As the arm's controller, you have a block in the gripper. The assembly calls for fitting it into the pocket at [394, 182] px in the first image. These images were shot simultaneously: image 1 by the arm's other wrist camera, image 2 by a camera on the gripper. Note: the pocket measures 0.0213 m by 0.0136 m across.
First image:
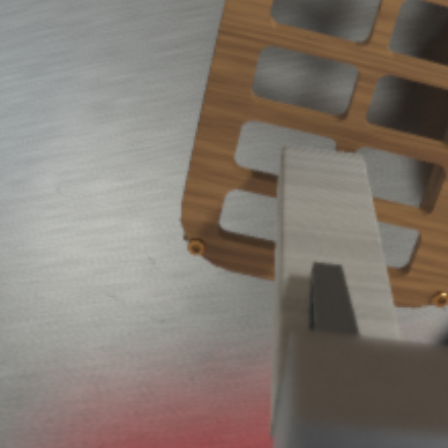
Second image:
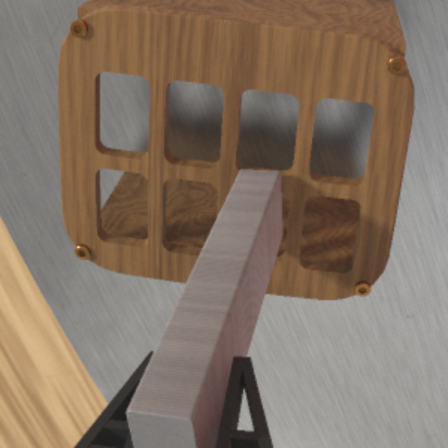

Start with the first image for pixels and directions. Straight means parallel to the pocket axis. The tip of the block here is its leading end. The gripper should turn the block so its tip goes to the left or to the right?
So the tip goes to the right.
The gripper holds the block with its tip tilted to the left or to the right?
The tip is tilted to the left.
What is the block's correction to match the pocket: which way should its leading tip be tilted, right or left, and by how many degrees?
Right, 2 degrees
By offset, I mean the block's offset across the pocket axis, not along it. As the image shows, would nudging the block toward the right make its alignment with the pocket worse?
No
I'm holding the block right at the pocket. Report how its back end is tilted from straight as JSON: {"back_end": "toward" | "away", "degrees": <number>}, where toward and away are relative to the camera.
{"back_end": "toward", "degrees": 4}
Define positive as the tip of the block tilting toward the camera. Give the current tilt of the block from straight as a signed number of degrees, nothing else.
-4
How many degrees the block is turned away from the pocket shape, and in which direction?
6° counterclockwise
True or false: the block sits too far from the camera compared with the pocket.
False
